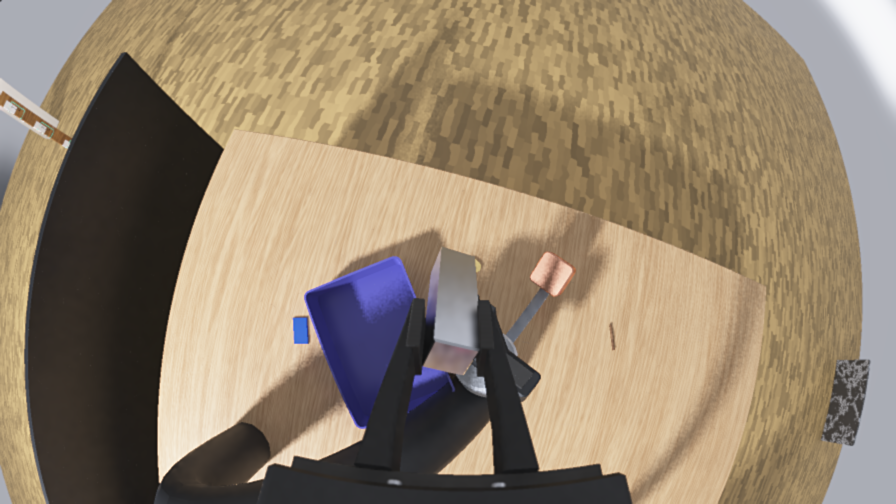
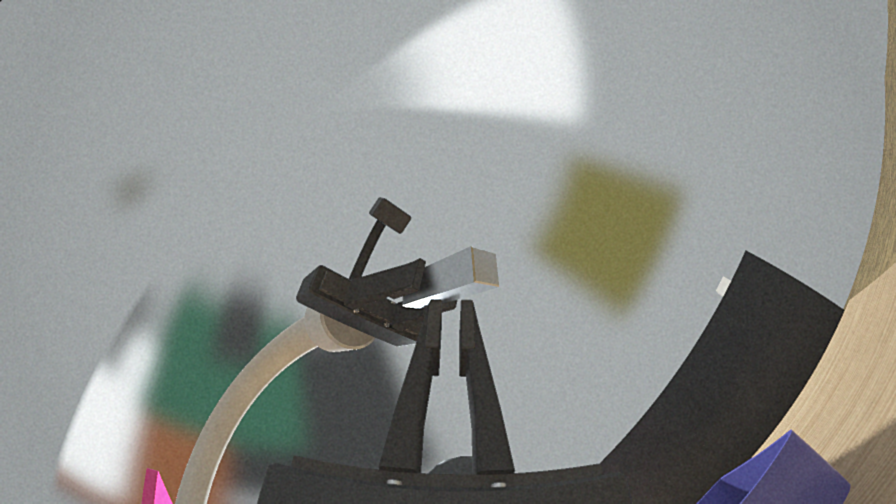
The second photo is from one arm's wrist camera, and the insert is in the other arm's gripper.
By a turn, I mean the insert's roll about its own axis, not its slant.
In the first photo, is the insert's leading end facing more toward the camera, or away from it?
Away
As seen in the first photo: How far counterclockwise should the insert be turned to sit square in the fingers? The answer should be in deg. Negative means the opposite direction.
18
